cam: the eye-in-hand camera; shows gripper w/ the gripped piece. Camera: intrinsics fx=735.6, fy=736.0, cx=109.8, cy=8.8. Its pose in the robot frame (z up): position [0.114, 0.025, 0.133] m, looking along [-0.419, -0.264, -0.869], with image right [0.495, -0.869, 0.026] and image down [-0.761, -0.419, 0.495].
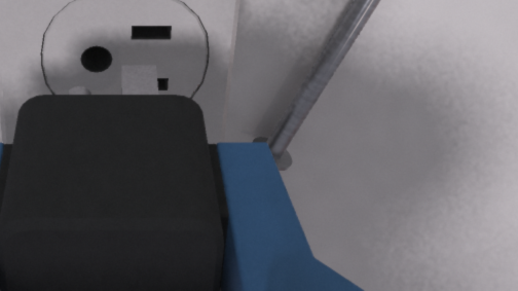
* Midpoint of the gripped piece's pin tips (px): (110, 95)
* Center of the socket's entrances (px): (125, 59)
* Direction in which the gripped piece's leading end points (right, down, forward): [0.00, -0.51, 0.86]
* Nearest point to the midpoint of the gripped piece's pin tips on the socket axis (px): (128, 98)
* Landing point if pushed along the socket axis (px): (109, 55)

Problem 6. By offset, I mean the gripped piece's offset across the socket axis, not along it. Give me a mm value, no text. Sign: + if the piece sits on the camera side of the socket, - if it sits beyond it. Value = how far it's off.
1.1

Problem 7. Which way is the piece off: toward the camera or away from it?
Toward the camera, 1.1 mm.

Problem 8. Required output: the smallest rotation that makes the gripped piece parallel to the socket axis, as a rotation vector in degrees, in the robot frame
[1, 2, 0]

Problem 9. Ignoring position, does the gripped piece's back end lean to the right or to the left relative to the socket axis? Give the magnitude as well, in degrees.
2 degrees left

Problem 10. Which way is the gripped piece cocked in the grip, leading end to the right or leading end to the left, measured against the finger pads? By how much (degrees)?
0 degrees

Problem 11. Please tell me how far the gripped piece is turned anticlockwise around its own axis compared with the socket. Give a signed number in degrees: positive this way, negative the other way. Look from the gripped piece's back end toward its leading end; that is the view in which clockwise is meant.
+1

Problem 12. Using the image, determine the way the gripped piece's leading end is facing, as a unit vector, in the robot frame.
[0.03, -0.02, -1.00]

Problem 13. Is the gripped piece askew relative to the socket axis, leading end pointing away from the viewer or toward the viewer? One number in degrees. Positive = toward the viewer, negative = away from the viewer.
+1

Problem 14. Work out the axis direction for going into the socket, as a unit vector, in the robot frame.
[0.00, 0.00, -1.00]
